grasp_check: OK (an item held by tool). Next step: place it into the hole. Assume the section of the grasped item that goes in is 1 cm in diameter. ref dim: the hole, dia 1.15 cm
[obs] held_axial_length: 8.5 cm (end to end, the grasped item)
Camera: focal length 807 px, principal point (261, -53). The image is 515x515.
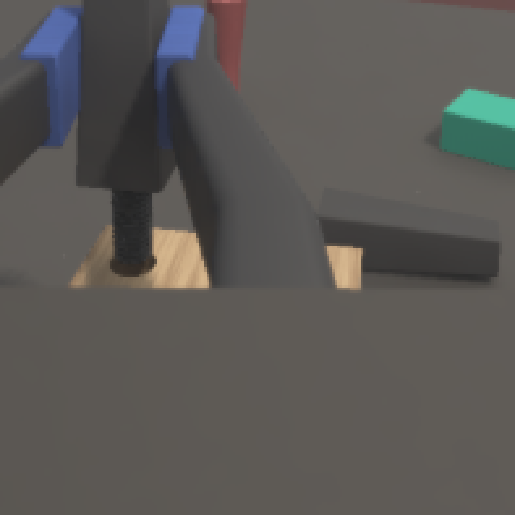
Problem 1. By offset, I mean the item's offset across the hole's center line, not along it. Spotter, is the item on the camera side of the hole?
No
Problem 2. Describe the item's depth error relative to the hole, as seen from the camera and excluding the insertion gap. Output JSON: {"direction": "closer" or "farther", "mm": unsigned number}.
{"direction": "farther", "mm": 3.5}
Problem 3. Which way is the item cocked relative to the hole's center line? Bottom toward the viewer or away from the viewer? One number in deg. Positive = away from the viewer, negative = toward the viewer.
0
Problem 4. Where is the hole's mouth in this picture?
(133, 263)
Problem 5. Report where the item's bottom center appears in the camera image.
(133, 254)
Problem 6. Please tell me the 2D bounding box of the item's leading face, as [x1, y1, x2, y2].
[114, 243, 152, 265]
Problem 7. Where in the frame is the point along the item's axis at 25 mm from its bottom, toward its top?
(130, 162)
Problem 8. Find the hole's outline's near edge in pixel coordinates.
(133, 277)
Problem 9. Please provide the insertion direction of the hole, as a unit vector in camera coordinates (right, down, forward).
[-0.01, 0.98, 0.21]
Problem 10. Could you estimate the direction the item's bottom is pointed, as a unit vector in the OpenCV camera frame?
[-0.01, 0.98, 0.21]
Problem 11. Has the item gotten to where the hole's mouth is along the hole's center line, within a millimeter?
yes
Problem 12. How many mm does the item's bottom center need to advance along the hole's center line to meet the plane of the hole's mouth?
0.2 mm
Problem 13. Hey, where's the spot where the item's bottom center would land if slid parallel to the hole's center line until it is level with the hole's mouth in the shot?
(133, 254)
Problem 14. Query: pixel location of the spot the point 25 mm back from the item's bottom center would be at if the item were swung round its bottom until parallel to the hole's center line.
(130, 162)
